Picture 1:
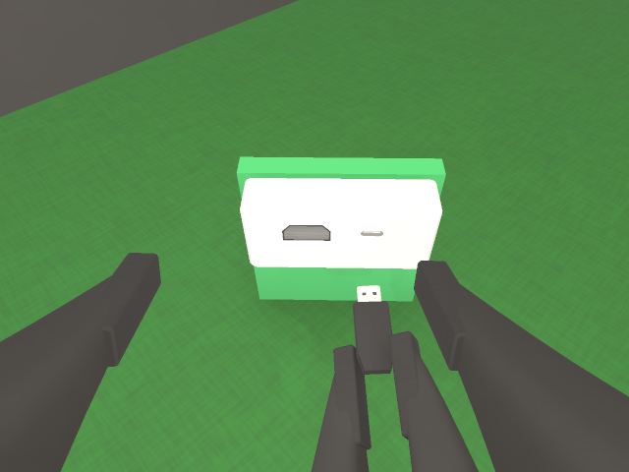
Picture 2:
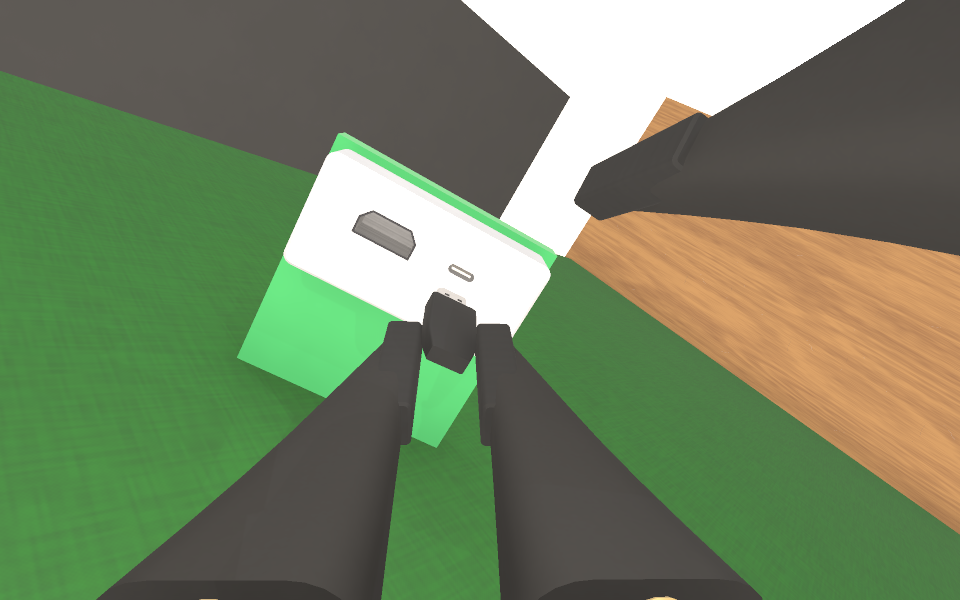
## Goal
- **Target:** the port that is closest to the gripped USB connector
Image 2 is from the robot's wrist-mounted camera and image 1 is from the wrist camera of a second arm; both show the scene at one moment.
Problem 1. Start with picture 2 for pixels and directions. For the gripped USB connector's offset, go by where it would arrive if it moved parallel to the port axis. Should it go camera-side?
No.
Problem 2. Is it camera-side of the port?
Yes.
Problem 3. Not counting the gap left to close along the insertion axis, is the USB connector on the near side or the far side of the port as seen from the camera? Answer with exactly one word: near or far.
near
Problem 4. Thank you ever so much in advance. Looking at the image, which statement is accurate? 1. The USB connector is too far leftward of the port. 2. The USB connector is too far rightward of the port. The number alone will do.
1
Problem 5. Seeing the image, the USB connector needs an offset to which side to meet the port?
The right
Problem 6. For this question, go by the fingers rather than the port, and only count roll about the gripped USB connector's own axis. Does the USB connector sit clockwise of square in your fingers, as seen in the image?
Yes
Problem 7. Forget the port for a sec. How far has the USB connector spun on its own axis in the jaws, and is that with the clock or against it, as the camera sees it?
26 degrees with the clock
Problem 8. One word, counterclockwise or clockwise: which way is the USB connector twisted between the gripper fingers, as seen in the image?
clockwise
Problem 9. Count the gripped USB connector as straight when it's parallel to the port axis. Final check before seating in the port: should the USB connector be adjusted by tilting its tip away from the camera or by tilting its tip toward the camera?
It should be adjusted by tilting its tip 7° away from the camera.
